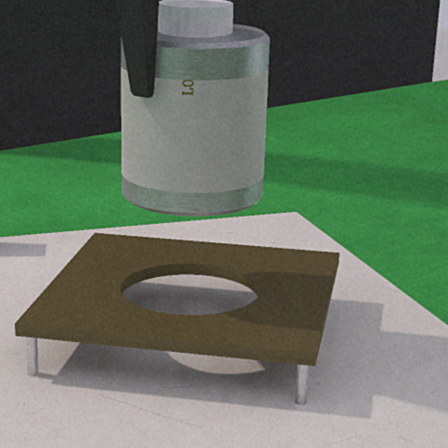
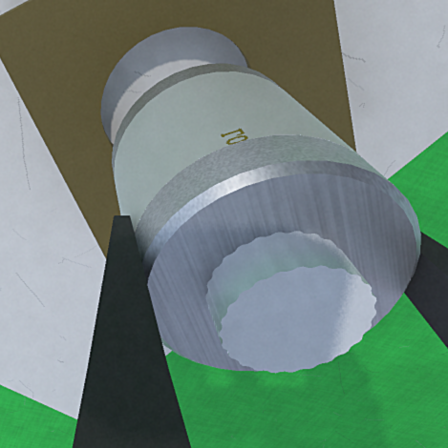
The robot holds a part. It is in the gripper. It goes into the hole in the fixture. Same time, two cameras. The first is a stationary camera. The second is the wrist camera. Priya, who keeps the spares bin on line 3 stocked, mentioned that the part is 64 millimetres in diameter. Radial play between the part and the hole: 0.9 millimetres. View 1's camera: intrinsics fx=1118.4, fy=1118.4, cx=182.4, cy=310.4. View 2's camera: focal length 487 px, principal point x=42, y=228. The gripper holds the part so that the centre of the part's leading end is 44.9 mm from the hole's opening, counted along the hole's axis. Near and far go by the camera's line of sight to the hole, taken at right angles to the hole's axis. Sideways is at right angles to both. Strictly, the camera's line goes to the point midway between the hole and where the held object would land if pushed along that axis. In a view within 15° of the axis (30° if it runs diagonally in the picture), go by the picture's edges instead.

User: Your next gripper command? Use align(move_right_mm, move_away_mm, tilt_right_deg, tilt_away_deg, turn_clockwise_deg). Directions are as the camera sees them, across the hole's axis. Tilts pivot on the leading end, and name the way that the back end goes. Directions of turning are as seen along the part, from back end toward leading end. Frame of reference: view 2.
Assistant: align(0.3, -0.3, 0, 0, 0)
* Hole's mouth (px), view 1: x=189, y=287
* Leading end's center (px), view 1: x=192, y=196
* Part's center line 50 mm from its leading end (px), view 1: x=194, y=86
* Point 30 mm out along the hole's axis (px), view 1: x=190, y=227
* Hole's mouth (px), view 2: x=176, y=106
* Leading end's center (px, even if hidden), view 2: x=200, y=152
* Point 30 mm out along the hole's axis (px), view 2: x=191, y=134
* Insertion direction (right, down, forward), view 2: [0.03, -0.56, 0.83]
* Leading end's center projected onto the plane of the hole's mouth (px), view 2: x=176, y=107
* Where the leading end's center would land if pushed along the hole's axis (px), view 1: x=190, y=288
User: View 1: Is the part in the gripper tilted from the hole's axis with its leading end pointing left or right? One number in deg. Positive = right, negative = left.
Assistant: 0
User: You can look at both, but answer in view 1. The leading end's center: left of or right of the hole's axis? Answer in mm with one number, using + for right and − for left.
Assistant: 0.3
